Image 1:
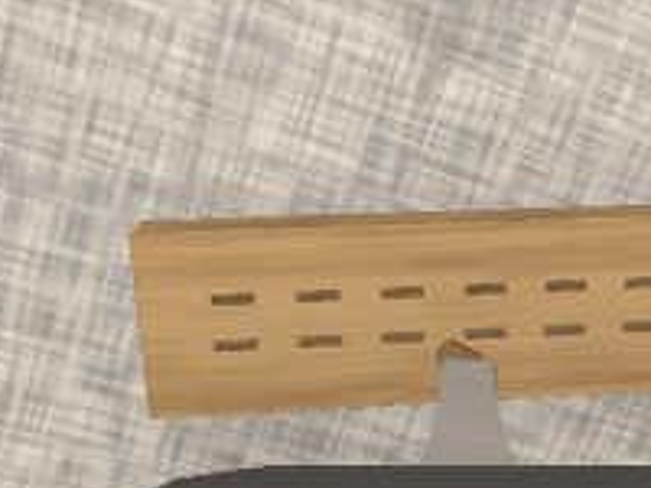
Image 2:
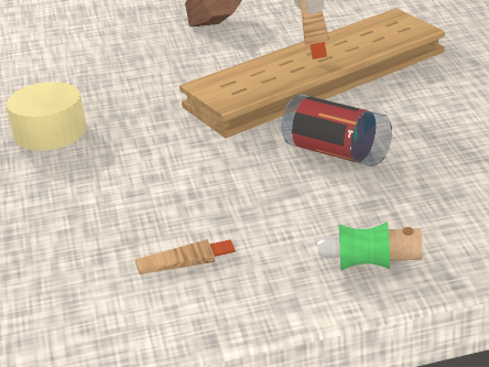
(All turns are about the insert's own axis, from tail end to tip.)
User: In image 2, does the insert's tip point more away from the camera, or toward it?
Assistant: away

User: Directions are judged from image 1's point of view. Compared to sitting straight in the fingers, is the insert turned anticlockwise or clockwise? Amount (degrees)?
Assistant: clockwise, 28.2 deg
